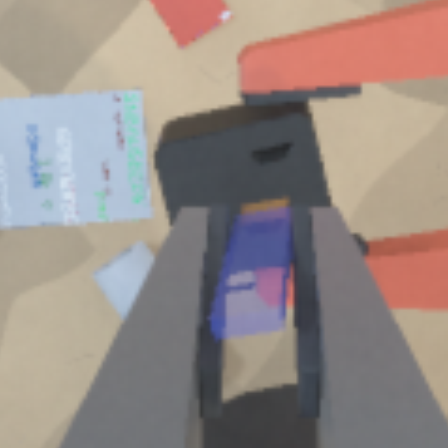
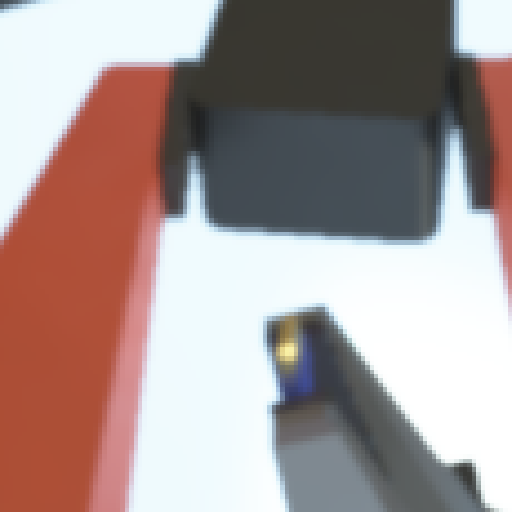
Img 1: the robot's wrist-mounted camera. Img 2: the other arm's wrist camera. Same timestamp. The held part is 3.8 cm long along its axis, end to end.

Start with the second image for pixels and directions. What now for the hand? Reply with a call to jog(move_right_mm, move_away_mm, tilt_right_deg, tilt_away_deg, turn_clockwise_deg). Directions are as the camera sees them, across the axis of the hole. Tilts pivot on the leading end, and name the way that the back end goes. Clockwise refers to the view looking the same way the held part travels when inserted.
jog(-1.2, -1.0, -1, -4, -2)
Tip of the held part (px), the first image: [267, 206]
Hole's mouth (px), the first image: [271, 154]
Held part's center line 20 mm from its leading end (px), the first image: [257, 261]
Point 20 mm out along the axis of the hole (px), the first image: [273, 193]
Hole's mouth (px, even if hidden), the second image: [265, 185]
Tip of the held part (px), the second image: [288, 329]
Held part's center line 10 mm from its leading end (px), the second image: [294, 384]
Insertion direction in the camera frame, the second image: [-0.05, -0.78, -0.62]
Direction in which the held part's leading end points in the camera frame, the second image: [-0.06, -0.74, -0.67]
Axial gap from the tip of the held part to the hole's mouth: 22.3 mm
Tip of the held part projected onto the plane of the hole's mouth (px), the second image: [276, 178]
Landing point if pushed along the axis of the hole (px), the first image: [264, 162]
